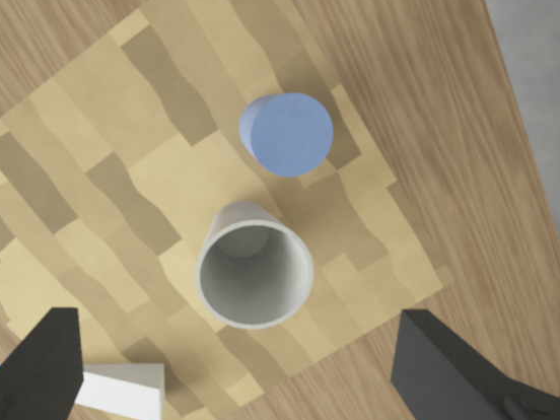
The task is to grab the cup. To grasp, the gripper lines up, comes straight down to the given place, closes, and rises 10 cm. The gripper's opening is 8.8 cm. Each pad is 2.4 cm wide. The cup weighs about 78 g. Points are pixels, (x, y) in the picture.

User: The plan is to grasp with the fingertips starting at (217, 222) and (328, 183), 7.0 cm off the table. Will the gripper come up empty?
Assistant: Yes.
